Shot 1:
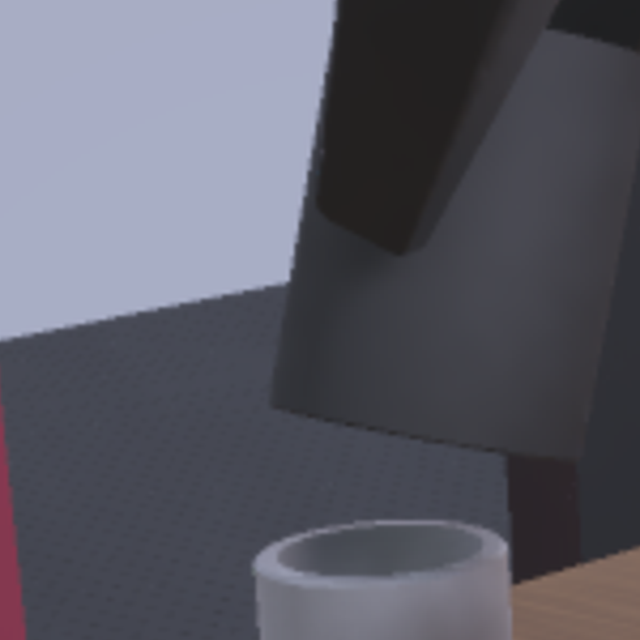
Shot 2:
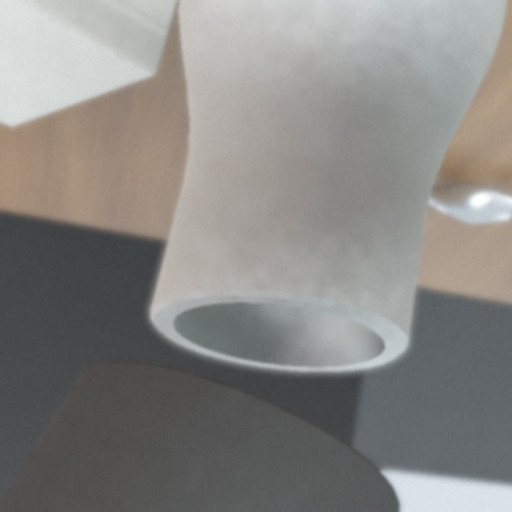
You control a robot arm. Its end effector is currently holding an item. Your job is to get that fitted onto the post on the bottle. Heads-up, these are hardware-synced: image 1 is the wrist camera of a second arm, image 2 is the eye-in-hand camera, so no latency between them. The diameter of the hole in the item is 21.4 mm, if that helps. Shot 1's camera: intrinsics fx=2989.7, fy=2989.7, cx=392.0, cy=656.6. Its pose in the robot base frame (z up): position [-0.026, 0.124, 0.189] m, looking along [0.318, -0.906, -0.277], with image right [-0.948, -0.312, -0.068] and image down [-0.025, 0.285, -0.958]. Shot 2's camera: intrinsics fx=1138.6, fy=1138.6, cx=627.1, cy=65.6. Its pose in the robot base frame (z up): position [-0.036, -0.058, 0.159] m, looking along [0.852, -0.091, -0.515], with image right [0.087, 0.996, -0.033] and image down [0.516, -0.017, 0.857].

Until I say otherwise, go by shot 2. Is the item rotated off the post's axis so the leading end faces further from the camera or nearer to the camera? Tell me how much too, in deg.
further, 5°
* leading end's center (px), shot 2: (242, 447)
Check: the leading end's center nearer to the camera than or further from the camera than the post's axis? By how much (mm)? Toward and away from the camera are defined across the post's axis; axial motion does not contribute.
nearer, 4.4 mm
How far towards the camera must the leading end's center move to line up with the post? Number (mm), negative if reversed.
-4.4
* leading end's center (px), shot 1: (423, 433)
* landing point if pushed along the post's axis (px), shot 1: (431, 552)
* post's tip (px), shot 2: (281, 337)
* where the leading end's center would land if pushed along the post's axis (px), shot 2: (268, 319)
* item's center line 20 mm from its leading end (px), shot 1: (470, 179)
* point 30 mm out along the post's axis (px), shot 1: (353, 172)
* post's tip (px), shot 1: (380, 549)
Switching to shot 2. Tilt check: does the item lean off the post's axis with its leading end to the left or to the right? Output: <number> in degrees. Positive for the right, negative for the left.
16
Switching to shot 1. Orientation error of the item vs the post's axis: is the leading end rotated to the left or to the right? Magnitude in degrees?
left, 14°
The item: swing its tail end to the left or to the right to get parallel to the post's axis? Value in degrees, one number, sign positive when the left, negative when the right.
14
